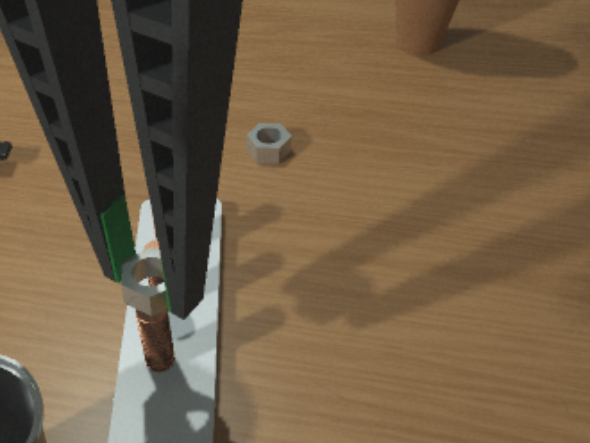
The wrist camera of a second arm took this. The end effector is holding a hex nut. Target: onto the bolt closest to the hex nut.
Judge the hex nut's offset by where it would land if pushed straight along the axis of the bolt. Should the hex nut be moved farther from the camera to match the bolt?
Yes
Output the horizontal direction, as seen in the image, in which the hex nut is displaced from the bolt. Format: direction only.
right
